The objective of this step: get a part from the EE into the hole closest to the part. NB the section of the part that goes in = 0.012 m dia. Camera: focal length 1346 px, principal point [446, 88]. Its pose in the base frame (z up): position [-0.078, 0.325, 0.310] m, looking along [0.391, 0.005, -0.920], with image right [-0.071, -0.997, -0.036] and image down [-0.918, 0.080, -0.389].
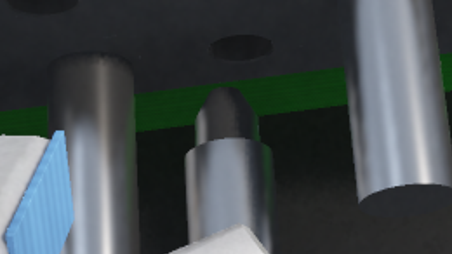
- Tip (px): [224, 94]
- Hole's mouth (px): [241, 49]
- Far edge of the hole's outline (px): [241, 62]
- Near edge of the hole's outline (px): [240, 35]
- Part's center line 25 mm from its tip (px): [232, 213]
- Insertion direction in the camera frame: [-0.13, -0.91, 0.39]
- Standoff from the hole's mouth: 10.4 mm
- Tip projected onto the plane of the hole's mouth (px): [221, 45]
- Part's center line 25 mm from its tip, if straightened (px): [233, 217]
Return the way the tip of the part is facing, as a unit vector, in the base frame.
[0.99, 0.07, -0.08]
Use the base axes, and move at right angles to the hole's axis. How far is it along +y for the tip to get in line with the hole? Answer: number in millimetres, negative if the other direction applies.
-3.4
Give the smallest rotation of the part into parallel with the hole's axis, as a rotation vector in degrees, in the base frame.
[0, -5, -1]
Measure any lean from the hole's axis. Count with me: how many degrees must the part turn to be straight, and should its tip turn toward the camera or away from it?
5 degrees, toward the camera.
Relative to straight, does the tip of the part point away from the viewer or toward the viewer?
away
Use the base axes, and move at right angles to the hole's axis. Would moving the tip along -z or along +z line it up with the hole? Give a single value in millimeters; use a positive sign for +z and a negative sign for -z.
-2.8
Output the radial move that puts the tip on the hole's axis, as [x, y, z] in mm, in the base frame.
[0.2, -3.4, -2.8]
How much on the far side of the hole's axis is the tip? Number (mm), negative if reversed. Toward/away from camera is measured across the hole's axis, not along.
-2.3
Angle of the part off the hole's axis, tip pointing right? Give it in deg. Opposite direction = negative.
0
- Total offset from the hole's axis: 4.4 mm
